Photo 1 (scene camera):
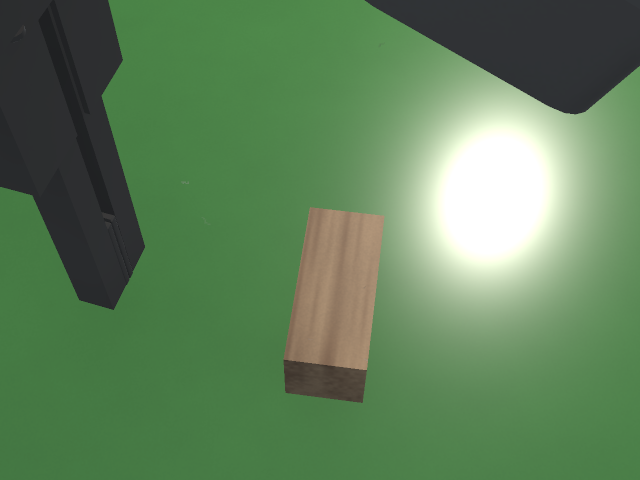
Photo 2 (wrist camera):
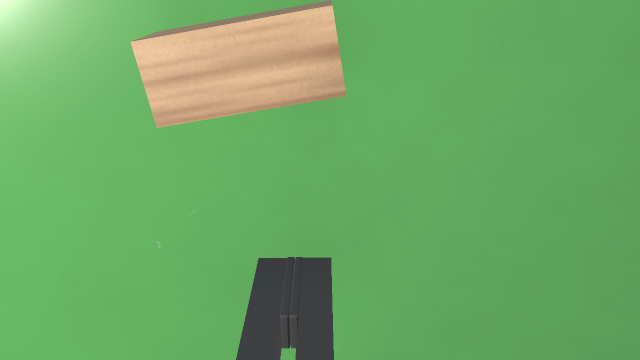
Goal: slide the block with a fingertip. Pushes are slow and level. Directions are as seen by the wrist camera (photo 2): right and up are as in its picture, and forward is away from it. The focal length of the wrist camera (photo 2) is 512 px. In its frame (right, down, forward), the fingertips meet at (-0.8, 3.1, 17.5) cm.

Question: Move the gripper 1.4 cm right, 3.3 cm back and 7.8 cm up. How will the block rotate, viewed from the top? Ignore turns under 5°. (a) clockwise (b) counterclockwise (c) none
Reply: b

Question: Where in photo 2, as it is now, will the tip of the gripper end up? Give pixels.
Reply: (338, 10)

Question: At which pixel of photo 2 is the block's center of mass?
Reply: (246, 61)

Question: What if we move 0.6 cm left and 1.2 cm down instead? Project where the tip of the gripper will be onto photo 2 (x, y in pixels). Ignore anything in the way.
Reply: (276, 305)

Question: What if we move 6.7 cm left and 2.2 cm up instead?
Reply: (99, 205)

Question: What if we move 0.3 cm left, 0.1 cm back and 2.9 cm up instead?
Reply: (287, 186)

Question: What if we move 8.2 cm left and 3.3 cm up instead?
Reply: (55, 173)
